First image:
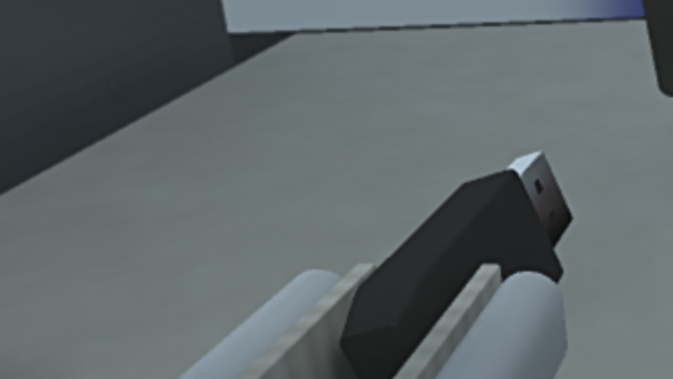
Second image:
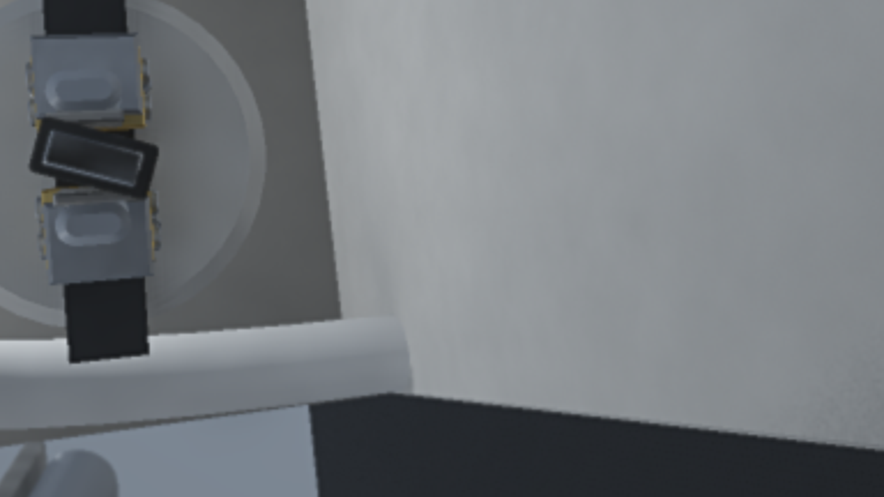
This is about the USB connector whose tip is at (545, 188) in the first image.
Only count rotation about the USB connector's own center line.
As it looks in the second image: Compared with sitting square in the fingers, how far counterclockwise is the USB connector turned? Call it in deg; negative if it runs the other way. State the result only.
-18.5
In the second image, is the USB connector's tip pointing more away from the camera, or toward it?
Toward
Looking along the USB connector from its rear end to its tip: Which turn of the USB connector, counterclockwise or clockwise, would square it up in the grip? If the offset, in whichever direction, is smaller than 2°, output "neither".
Clockwise
